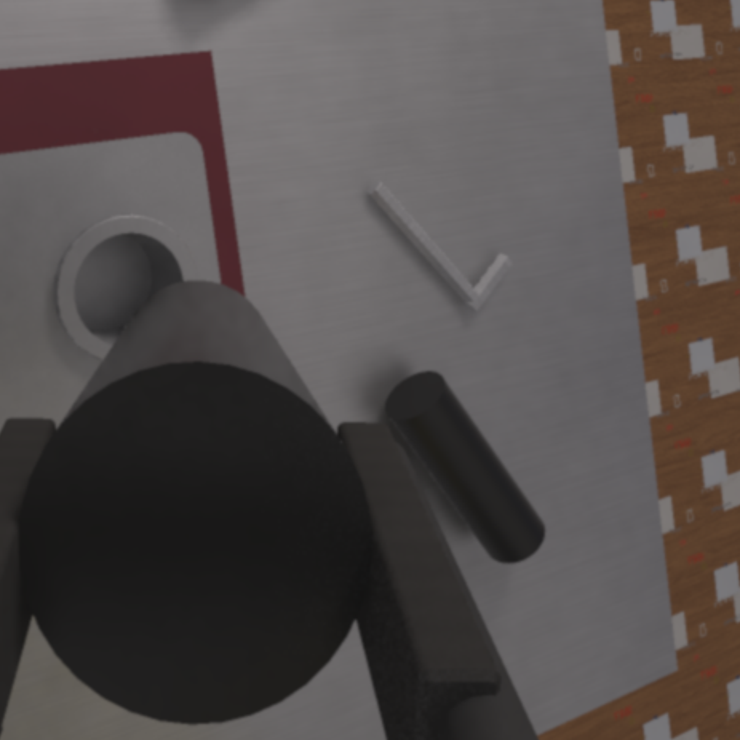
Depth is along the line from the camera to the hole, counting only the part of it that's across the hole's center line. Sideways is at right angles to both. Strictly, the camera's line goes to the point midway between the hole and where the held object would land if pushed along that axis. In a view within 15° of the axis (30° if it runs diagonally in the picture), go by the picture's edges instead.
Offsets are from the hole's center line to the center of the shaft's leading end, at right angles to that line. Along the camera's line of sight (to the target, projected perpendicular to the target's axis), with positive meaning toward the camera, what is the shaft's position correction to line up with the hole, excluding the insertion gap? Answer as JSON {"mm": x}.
{"mm": -2}
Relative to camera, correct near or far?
Far
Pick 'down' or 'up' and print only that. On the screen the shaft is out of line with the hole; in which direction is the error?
down
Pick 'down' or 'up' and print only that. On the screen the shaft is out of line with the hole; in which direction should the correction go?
up
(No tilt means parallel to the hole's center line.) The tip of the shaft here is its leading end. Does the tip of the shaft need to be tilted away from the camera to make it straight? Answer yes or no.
no
